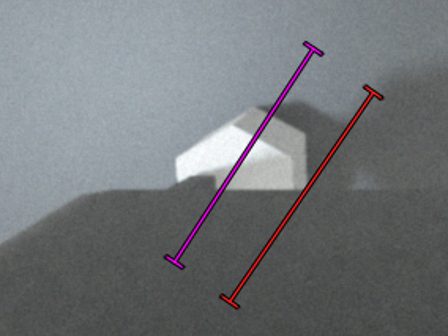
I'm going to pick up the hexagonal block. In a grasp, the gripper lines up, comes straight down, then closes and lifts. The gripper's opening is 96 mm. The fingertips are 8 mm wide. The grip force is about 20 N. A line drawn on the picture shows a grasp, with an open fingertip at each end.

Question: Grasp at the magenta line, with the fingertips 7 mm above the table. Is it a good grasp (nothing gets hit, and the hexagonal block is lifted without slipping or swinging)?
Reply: Yes
